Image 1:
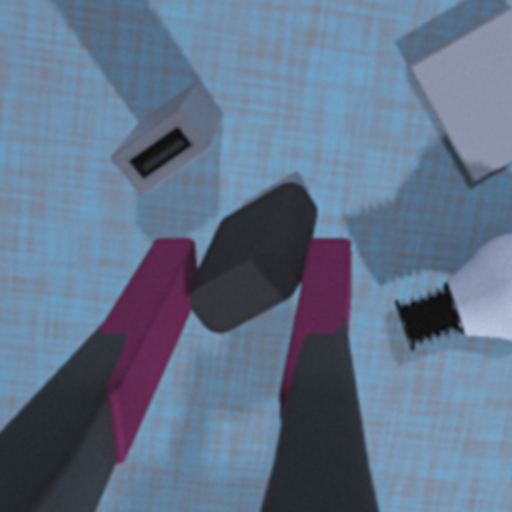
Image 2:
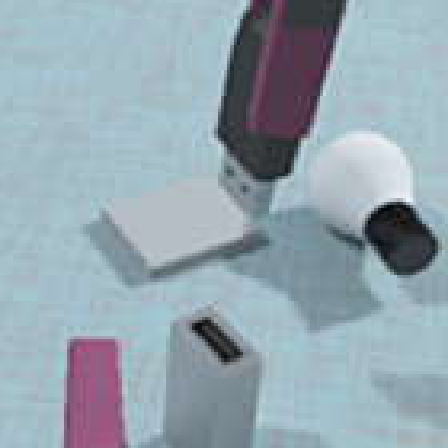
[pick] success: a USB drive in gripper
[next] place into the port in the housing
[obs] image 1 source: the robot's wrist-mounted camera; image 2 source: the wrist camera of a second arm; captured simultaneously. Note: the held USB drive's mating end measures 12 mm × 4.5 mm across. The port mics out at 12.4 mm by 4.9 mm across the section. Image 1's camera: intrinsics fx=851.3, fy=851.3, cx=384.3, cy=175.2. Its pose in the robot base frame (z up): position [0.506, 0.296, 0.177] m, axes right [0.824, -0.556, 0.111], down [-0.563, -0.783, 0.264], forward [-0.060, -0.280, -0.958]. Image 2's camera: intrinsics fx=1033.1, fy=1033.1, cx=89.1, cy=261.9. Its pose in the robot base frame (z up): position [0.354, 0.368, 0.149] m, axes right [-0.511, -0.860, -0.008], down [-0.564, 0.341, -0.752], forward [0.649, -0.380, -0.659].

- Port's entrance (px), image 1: (160, 152)
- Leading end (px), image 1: (276, 195)
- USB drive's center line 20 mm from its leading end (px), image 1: (261, 238)
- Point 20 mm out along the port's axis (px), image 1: (144, 179)
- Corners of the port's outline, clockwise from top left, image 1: (128, 160), (178, 125), (193, 145), (143, 179)
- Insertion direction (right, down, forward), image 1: [-0.11, -0.26, 0.96]
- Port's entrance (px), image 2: (216, 340)
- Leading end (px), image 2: (242, 198)
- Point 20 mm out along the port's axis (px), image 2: (224, 261)
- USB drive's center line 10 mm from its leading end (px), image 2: (251, 160)
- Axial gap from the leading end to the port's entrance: 16.5 mm
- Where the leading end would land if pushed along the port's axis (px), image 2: (235, 261)
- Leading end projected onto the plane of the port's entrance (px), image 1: (277, 172)

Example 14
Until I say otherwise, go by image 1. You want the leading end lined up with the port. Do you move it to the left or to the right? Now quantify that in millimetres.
Left, 23.4 mm

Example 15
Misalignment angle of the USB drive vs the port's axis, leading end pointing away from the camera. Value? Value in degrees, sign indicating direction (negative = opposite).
-6

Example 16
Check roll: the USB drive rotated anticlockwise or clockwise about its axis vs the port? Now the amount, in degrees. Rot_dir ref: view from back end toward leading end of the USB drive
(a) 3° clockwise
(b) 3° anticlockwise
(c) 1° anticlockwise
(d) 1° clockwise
a

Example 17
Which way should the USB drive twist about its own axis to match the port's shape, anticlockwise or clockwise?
Anticlockwise

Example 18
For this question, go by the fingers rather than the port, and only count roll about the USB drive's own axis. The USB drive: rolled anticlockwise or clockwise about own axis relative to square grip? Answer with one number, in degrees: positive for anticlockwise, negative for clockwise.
31

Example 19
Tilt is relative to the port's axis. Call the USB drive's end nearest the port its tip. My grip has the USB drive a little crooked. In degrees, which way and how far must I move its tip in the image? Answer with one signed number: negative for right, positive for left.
5°

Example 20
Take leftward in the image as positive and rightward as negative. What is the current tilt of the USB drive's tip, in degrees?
-5°
